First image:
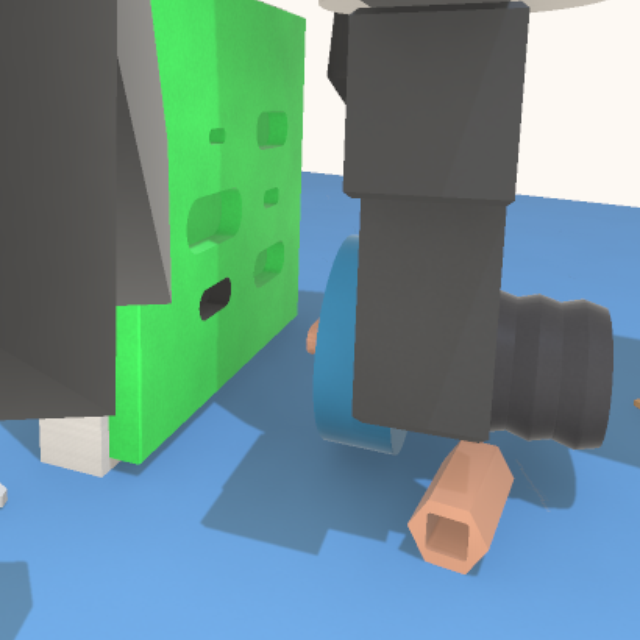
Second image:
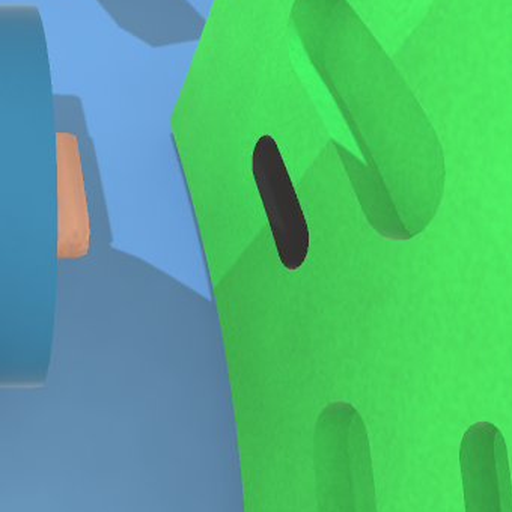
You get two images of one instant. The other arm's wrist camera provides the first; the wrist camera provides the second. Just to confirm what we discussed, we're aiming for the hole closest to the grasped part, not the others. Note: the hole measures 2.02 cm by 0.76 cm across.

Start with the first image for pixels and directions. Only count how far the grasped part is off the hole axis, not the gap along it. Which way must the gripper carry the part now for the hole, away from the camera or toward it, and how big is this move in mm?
Away from the camera, 1 mm.
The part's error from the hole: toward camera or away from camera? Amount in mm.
Toward camera, 1 mm.
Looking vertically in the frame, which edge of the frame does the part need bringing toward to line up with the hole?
The top edge
